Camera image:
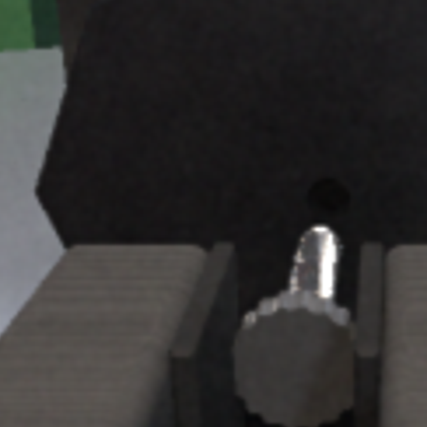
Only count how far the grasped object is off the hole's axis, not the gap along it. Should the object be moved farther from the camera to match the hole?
No
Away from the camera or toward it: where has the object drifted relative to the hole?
Away from it
